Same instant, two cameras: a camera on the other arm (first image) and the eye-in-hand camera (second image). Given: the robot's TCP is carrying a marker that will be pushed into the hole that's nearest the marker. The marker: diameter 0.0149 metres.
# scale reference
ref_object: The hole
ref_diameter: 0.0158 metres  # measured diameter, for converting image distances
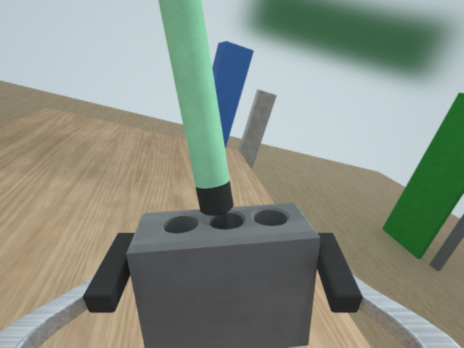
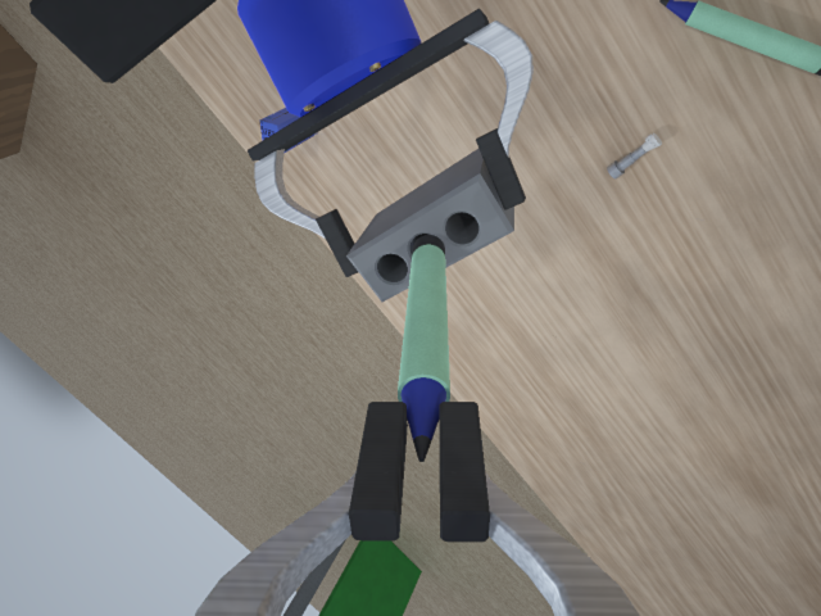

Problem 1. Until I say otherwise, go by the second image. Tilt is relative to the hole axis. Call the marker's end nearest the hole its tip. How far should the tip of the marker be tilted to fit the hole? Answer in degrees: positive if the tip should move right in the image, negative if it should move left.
+7°
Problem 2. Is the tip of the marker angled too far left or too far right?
Too far left
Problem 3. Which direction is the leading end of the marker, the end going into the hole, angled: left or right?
left
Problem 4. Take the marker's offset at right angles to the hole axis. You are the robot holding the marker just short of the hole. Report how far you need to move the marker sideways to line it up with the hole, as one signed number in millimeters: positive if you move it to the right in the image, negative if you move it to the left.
-1 mm
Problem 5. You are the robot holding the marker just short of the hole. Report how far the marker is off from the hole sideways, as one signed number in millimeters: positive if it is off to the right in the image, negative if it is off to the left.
+1 mm
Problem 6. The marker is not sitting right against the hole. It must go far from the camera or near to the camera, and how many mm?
Far from the camera, by 4 mm.
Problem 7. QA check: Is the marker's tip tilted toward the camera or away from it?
The tip is tilted 3° away from the camera.
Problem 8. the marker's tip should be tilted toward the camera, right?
yes
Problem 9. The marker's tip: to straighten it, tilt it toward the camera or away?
Toward, by 3°.
